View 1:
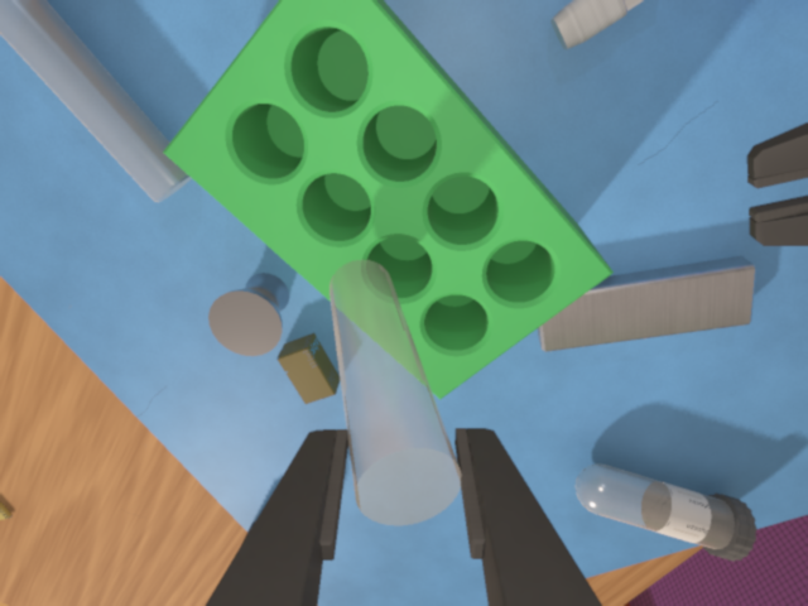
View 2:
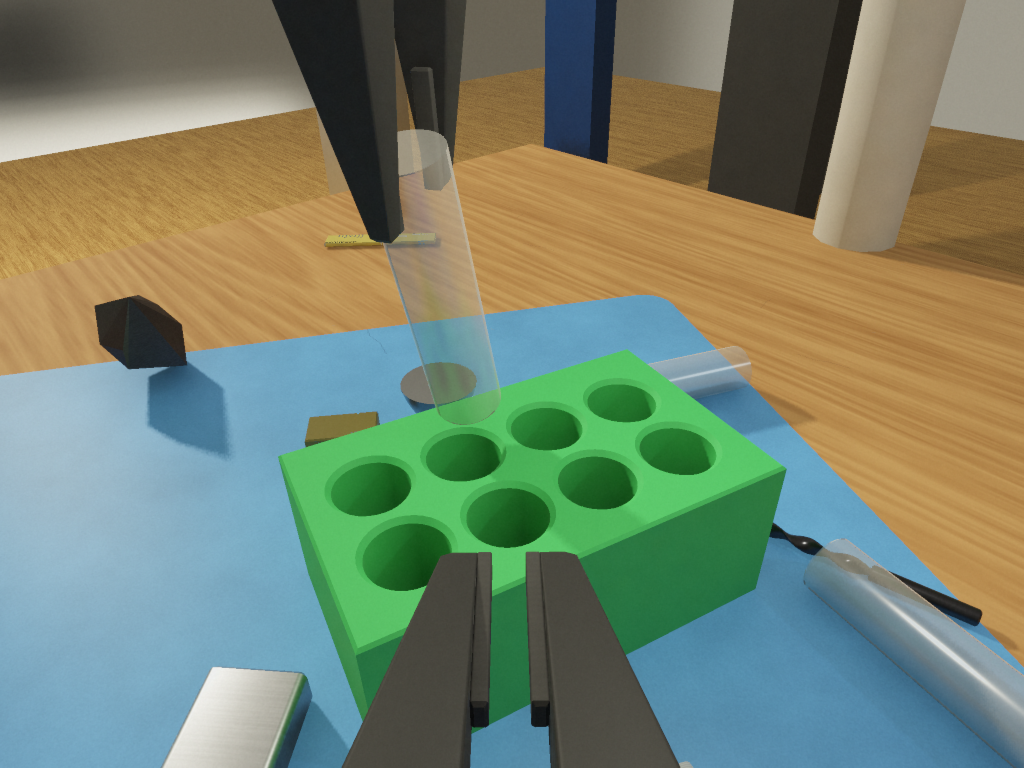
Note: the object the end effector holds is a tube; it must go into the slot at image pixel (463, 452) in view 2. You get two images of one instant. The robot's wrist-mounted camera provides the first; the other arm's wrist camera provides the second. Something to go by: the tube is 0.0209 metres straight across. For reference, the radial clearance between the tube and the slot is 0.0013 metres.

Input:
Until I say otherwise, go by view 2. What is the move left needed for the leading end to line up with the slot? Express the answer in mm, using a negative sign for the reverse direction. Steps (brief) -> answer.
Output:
Leading end at [468, 401], slot at [463, 452]
Gap along the axis ≈ 11.1 mm
Pushed straight in, it lands at [470, 429]
Its miss has a component of 8.7 px right
Scale that way ≈ 3.17 px/mm
Offset = 8.7 / 3.17 = 2.7 mm
Final answer: +2.7

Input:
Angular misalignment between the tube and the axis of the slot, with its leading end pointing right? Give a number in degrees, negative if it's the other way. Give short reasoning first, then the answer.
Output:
Leading end at [468, 401]
50 mm back along its center line: [435, 275]
If it were straight, that would be at [459, 252]
The difference has a component of 25.6 px left
At about 3.73 px/mm, that's 25.6 / 3.73 = 6.9 mm
Its back end leans asin(6.9 / 50) = 8° that way, so its leading end points right
Final answer: +8

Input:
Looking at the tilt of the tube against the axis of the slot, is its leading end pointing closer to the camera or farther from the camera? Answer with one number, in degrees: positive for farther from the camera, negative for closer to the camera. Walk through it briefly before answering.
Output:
If it were straight, the tube would be seen about 55° from end-on
It's seen about 43° from end-on
Its back end leans 55 - 43 = 12° closer to the camera, so its leading end points farther from the camera
Final answer: +12

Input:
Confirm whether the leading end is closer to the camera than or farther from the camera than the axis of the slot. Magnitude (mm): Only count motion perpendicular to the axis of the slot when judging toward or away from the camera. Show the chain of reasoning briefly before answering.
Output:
View 2: leading end at [468, 401], slot at [463, 452]
View 1: leading end at [360, 287], slot at [398, 270]
Let g be the gap along the axis, d the offset away from view 2's camera, and s the offset to the right in view 2
s ≈ 2.8 mm
In view 2 it looks 15.9 mm out along the axis: 0.78 g + 0.63 d - 0.01 s = 15.9
In view 1 it looks -11.3 mm across the axis (right is positive): -0.84 d - 0.54 s = -11.3
Solving: g = 11.0 mm, d = 11.7 mm
Final answer: farther, 11.7 mm
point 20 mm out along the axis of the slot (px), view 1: [393, 294]
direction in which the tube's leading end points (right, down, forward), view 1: [-0.18, -0.48, 0.86]
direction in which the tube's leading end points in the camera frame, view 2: [0.13, 0.68, 0.72]
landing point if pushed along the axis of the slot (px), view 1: [365, 273]
